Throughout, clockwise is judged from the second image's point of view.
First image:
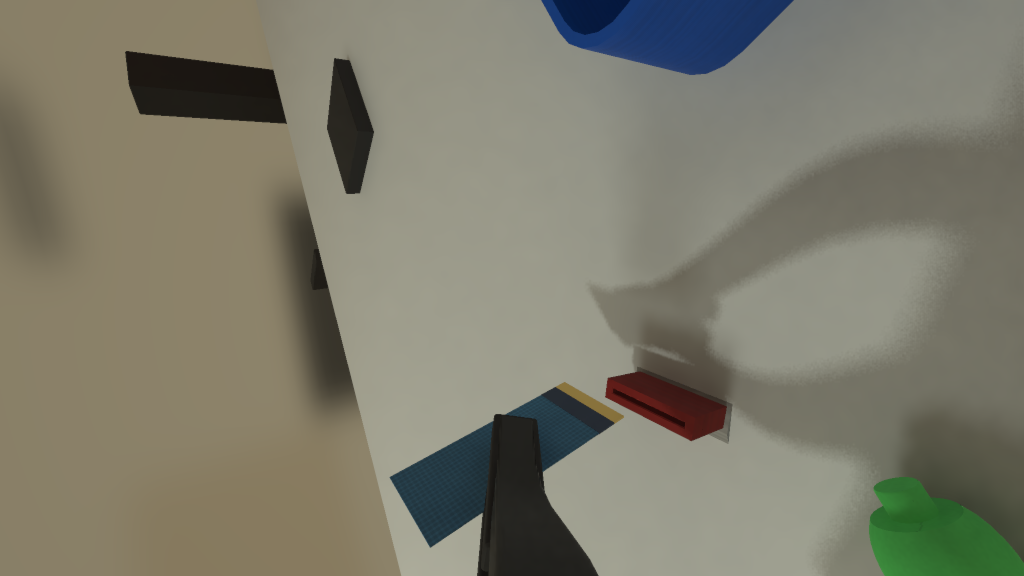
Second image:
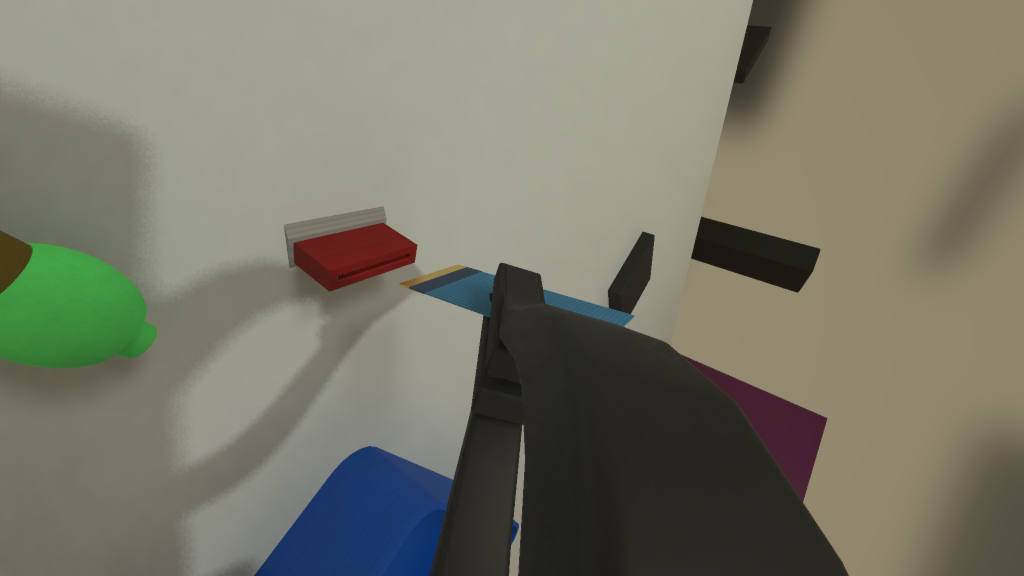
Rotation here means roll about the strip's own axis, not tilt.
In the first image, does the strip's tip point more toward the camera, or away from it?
Away
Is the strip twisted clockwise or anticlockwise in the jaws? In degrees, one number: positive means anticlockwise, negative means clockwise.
+5
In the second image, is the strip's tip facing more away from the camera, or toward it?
Away
